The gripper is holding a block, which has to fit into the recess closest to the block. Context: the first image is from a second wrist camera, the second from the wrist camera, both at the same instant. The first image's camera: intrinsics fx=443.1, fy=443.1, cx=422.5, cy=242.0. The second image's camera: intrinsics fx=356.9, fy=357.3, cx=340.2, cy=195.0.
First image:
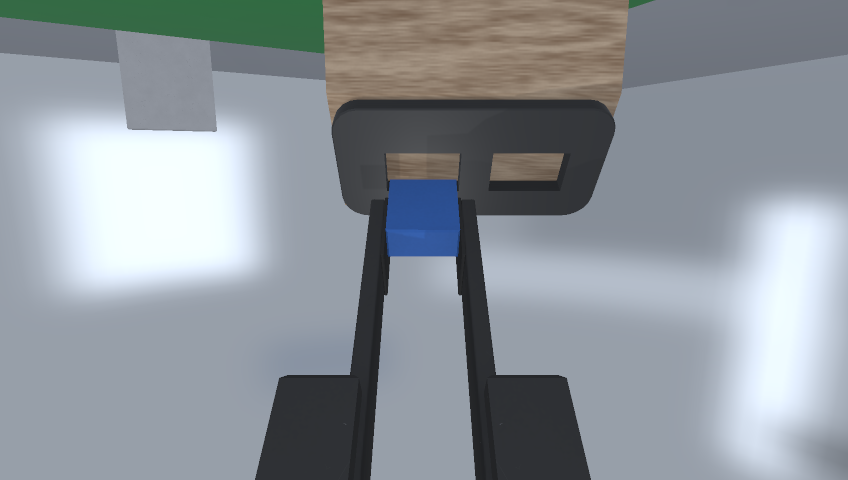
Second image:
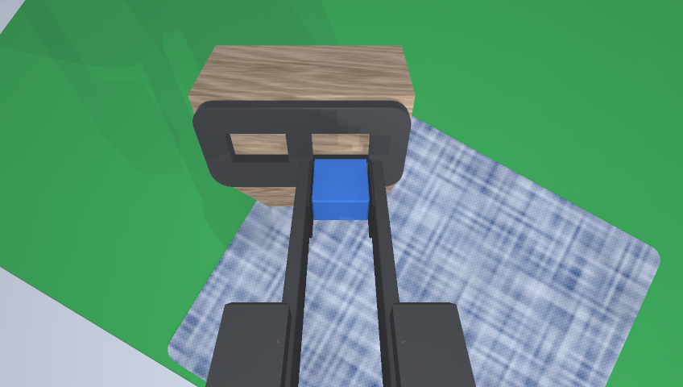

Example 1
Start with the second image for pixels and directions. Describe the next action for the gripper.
It's lined up and straight, so slide it straight in.
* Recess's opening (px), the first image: [422, 172]
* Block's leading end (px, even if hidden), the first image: [423, 192]
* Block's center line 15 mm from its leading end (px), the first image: [422, 228]
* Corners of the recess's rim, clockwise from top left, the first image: [384, 153], [461, 153], [458, 190], [386, 190]
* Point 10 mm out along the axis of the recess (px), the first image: [422, 194]
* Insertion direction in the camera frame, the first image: [0.00, -0.72, 0.69]
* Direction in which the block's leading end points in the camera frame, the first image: [0.00, -0.72, 0.69]
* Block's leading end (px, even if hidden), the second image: [340, 168]
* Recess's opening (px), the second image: [340, 148]
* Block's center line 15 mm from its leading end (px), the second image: [340, 198]
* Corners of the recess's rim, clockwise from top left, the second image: [310, 133], [371, 133], [369, 162], [312, 162]
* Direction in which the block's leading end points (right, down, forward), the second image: [0.00, -0.73, 0.69]
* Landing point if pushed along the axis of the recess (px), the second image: [340, 150]
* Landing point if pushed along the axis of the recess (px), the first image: [423, 170]
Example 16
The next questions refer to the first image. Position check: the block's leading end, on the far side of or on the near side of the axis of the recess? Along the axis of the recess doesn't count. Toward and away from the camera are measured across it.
Near side
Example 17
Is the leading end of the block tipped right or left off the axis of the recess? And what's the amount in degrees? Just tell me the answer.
0°
